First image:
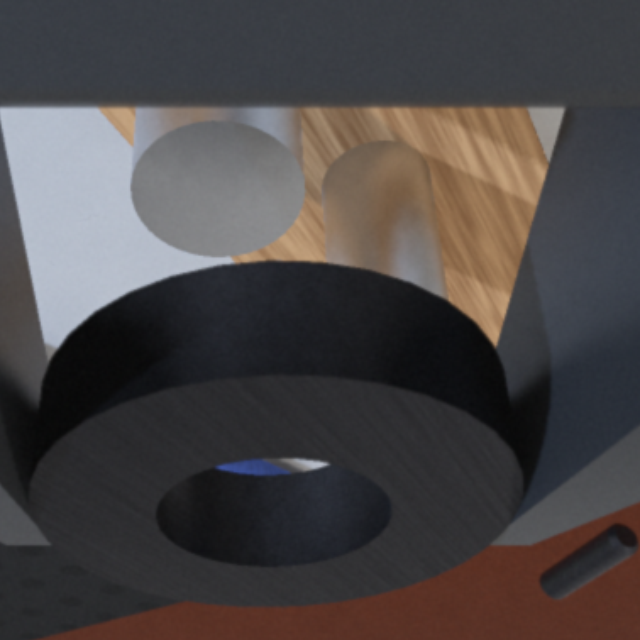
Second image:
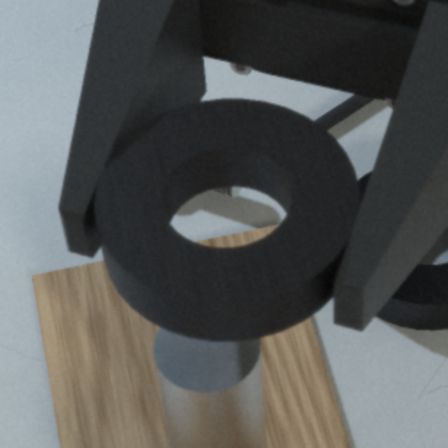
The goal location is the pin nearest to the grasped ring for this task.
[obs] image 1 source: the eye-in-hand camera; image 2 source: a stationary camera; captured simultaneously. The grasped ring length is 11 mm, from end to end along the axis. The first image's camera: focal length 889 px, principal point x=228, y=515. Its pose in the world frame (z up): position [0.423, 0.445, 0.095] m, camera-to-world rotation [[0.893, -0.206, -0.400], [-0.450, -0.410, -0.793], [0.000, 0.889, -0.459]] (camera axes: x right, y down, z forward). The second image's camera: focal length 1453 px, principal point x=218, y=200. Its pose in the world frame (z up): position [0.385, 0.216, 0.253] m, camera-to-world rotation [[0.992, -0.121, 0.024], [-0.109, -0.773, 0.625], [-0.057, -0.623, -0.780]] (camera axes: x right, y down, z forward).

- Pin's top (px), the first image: x=217, y=194
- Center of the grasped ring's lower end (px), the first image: x=270, y=419
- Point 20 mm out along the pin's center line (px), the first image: x=216, y=322
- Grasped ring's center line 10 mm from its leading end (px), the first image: x=273, y=506
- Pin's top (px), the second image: x=207, y=346
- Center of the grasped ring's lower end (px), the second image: x=229, y=235
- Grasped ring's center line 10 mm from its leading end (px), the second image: x=226, y=200
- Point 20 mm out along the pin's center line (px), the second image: x=200, y=288
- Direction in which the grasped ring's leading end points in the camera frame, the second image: [0.06, 0.62, 0.78]
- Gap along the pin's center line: 35.1 mm
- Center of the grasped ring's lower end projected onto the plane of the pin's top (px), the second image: x=238, y=341
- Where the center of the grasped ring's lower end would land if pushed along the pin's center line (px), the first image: x=264, y=174
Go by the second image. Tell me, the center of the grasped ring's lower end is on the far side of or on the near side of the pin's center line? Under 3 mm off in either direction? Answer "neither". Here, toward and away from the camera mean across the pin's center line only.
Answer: neither
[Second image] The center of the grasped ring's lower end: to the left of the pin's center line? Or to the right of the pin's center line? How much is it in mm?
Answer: 6.4 mm right
